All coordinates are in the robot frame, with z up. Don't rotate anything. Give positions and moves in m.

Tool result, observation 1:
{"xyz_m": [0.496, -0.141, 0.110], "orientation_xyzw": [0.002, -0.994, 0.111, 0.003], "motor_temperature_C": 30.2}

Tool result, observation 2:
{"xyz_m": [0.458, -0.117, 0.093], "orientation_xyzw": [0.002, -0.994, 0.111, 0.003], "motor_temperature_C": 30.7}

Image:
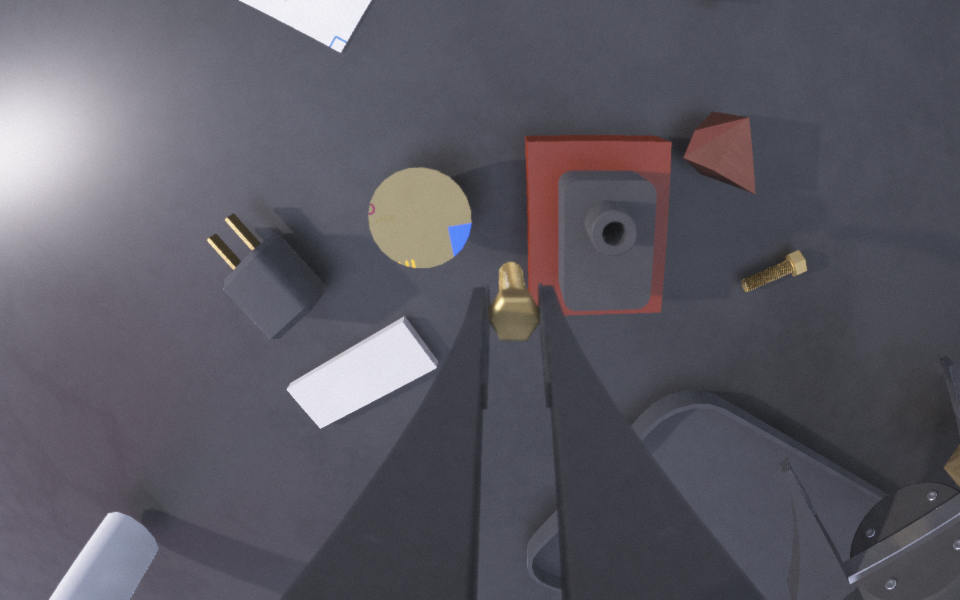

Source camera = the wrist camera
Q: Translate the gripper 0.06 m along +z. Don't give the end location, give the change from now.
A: [0.000, 0.000, 0.060]
